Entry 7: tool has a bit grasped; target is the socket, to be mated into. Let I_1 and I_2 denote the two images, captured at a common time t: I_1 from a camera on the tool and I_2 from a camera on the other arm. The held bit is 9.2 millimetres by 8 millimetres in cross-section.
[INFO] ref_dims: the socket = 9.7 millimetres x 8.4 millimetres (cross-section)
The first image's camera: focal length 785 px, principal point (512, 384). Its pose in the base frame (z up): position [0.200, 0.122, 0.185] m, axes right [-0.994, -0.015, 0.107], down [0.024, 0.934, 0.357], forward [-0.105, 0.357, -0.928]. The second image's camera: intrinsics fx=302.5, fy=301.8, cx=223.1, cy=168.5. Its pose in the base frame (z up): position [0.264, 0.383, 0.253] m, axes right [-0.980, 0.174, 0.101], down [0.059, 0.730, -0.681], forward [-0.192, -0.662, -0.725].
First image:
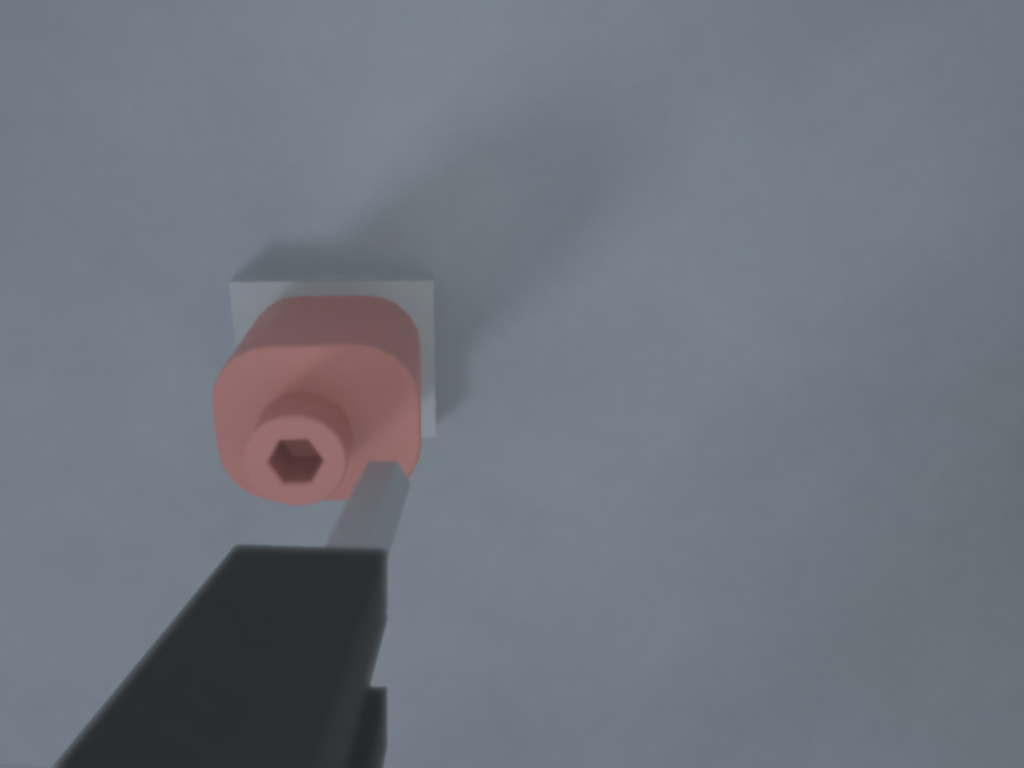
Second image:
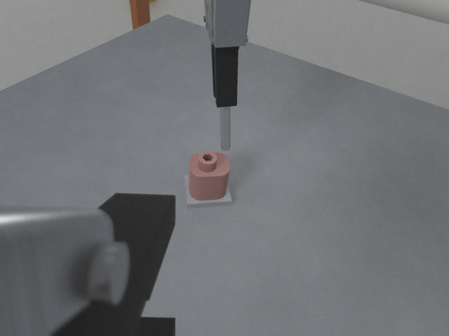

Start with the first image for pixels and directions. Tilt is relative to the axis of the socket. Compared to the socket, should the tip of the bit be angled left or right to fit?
Left.
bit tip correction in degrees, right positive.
-7
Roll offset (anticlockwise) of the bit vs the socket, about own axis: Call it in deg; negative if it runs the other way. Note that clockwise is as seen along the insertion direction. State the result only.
-1
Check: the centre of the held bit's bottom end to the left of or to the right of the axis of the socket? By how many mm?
right, 15.4 mm
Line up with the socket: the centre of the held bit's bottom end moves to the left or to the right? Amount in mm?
left, 15.4 mm
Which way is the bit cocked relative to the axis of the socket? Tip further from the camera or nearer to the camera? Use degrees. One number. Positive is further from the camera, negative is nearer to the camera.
5
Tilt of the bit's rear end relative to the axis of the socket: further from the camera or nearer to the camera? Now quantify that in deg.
nearer, 5°
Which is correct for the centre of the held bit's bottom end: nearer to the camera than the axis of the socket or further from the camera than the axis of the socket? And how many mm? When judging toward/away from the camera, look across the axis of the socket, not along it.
nearer, 4.4 mm
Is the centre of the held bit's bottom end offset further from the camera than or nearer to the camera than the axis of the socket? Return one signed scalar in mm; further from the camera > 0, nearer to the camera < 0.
-4.4
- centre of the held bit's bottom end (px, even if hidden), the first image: (383, 482)
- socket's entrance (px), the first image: (295, 462)
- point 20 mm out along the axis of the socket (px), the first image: (276, 519)
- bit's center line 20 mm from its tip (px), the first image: (363, 532)
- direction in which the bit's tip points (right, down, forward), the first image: [-0.01, -0.24, 0.97]
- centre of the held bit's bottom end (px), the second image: (225, 148)
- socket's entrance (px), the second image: (207, 157)
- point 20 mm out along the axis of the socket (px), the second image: (209, 141)
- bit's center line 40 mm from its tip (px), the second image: (225, 110)
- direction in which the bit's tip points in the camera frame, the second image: [0.02, 0.75, 0.66]
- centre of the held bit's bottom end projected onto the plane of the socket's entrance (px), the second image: (224, 156)
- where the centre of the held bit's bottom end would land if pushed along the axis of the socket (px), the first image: (386, 456)
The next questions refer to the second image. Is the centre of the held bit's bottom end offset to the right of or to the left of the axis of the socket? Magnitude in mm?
right, 15.4 mm
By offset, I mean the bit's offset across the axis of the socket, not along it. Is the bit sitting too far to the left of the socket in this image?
No
